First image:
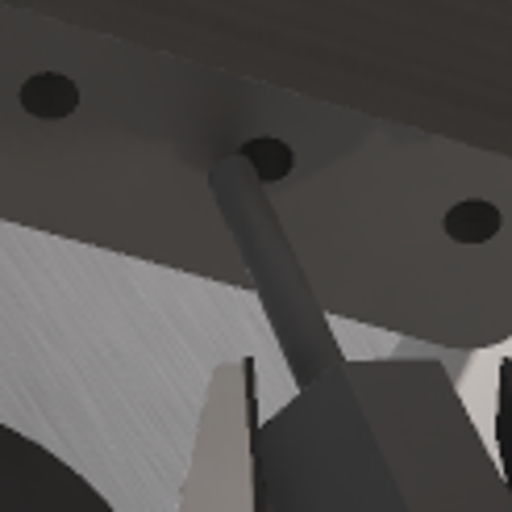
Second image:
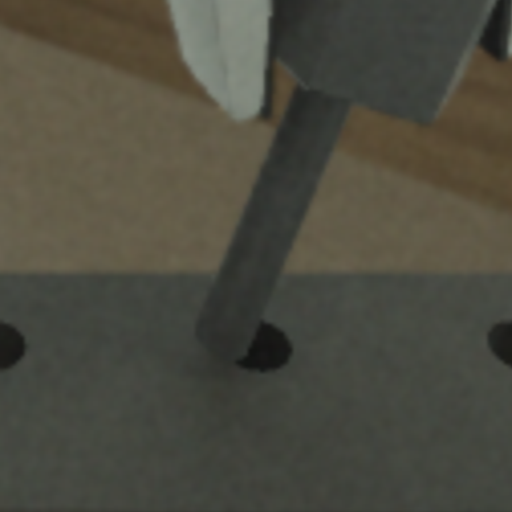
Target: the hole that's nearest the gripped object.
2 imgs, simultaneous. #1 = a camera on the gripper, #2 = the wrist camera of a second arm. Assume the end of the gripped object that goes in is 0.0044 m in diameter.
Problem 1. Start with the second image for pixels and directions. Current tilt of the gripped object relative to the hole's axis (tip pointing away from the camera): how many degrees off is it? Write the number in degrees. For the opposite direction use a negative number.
-6
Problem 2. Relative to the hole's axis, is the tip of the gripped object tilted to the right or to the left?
Left
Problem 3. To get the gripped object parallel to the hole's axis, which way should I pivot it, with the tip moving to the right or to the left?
Right
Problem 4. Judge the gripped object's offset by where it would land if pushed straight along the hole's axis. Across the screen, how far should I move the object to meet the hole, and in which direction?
2.8 mm to the right
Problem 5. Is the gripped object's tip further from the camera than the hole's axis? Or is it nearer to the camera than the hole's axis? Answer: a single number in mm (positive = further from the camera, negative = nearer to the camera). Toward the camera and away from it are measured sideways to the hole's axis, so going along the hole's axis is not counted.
-1.6
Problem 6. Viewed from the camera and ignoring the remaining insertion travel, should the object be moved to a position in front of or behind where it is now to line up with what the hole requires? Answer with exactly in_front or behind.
behind
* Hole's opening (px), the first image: [264, 160]
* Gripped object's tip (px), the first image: [230, 173]
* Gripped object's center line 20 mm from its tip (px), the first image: [318, 366]
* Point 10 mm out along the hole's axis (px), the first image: [272, 248]
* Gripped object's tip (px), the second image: [221, 338]
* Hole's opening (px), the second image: [257, 345]
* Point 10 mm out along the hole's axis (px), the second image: [263, 237]
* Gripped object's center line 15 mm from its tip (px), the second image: [290, 174]
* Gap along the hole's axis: 1.7 mm
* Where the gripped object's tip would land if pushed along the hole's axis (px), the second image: [220, 356]
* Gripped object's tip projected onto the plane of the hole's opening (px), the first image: [229, 159]
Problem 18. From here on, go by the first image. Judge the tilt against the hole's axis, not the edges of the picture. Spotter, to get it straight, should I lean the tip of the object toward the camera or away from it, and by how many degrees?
Away from the camera, 5°
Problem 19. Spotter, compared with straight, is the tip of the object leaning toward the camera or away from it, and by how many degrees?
Toward the camera, 5°
